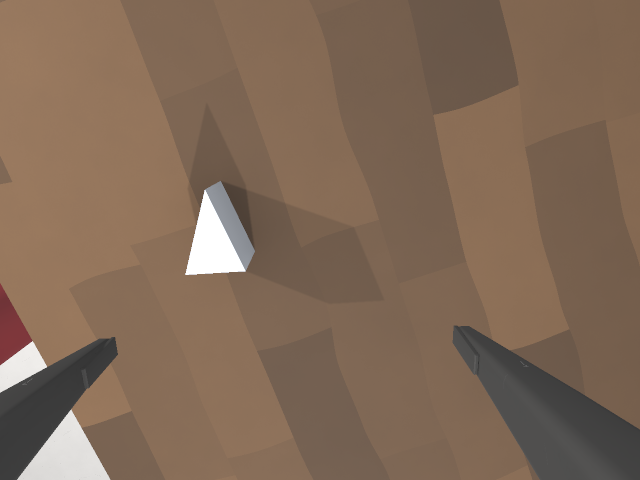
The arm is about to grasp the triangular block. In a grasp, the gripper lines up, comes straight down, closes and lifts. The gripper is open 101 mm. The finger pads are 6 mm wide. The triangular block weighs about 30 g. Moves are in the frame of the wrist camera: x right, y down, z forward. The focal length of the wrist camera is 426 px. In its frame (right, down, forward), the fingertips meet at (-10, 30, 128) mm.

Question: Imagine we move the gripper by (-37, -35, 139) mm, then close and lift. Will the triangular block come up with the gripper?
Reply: Yes

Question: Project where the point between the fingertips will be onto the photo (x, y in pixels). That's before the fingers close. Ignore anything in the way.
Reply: (244, 232)

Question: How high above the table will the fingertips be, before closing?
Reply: 9 mm

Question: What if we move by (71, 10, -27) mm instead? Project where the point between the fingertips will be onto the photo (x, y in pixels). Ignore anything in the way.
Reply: (573, 407)

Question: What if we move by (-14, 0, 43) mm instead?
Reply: (260, 314)

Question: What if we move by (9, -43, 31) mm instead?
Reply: (316, 204)

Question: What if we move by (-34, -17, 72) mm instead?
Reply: (224, 268)
